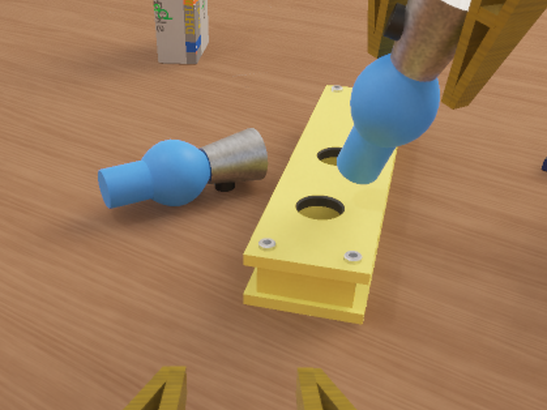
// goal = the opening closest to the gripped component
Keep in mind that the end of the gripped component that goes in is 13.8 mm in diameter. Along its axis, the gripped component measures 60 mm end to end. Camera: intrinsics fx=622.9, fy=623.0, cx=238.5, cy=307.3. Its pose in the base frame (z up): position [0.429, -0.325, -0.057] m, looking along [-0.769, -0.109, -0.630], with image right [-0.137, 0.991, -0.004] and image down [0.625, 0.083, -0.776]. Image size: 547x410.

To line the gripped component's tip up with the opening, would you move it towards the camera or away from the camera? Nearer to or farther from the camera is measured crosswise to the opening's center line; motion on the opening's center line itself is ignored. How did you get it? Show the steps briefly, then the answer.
Tip at [357, 168], opening at [320, 207]
Gap along the axis ≈ 11.0 mm
Pushed straight in, it lands at [353, 200]
Its miss has a component of 9.7 px away from the camera
Scale that way ≈ 1.58 px/mm
Offset = 9.7 / 1.58 = 6.1 mm
Answer: Towards

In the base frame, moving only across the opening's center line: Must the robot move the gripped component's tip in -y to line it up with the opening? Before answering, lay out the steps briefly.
Move right ≈ -10.0 mm, along [0.04, 1.00, 0.00]
Move away from the camera ≈ -6.1 mm, along [-1.00, 0.04, 0.00]
y: -10.0 × 1.0 + -6.1 × 0.04 = -10.2 mm
Answer: Yes

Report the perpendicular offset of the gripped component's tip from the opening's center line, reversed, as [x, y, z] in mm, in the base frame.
[5.8, -10.2, 0.0]

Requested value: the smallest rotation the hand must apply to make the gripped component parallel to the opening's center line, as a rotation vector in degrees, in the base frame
[16, -17, 0]

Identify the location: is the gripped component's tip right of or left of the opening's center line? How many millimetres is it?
10.0 mm right

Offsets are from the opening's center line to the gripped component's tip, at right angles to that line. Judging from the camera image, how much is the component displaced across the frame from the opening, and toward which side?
10.0 mm toward the right

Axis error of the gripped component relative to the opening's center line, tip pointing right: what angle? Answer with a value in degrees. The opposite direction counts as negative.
-17

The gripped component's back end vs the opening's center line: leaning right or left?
Right

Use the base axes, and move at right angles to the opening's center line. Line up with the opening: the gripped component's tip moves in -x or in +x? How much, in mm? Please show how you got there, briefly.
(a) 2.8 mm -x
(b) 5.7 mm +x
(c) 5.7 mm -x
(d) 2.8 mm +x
Move right ≈ -10.0 mm, along [0.04, 1.00, 0.00]
Move away from the camera ≈ -6.1 mm, along [-1.00, 0.04, 0.00]
x: -10.0 × 0.04 + -6.1 × -1.0 = 5.7 mm
Answer: b

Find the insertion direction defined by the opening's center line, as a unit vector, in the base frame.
[0.00, 0.00, -1.00]

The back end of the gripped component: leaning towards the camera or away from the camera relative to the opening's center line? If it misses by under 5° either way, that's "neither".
Towards

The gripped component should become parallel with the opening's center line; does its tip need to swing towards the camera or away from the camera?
Towards

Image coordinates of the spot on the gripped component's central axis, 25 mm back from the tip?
[392, 104]

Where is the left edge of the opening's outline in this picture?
[297, 205]

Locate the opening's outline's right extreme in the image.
[342, 209]

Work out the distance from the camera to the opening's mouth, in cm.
19.8 cm

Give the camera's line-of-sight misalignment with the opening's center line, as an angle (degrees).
60

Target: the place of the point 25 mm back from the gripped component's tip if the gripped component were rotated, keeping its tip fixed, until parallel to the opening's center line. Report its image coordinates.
[367, 86]
